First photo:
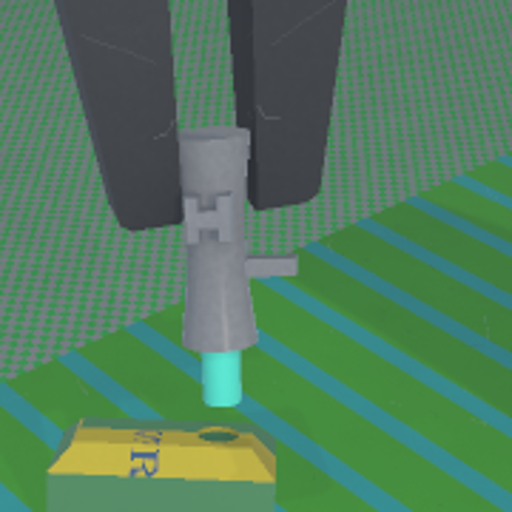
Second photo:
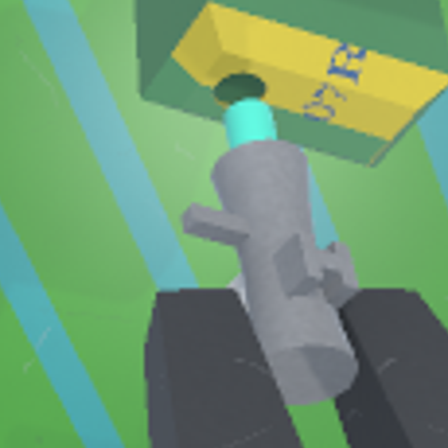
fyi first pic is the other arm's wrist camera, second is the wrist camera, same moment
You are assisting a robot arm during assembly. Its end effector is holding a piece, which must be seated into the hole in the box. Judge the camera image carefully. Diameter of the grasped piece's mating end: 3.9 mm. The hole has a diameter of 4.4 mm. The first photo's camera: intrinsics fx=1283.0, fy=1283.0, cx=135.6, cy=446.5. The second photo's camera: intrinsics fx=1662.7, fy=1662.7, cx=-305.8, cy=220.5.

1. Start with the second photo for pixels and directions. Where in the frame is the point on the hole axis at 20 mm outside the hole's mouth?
[259, 272]
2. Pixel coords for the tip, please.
[247, 114]
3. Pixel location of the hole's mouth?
[239, 91]
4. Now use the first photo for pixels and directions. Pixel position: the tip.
[222, 400]
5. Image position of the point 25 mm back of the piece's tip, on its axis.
[211, 150]
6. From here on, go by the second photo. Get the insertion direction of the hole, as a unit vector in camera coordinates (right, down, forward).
[0.13, -0.76, 0.64]
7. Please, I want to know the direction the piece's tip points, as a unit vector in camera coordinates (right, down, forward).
[0.06, -0.76, 0.65]
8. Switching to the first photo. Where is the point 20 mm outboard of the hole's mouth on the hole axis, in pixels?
[223, 242]
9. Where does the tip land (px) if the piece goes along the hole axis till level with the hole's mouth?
[221, 439]
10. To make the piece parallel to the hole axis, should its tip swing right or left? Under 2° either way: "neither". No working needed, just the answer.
Left
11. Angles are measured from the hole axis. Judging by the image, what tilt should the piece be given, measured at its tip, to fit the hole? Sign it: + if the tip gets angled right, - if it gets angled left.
-4°
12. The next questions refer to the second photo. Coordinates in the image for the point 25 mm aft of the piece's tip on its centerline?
[300, 358]
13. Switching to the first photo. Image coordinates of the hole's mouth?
[218, 434]
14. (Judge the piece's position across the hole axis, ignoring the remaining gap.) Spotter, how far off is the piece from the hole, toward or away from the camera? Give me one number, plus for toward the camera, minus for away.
+1.3 mm
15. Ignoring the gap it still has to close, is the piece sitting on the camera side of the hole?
Yes
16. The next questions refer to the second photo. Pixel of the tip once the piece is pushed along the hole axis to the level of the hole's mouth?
[243, 79]
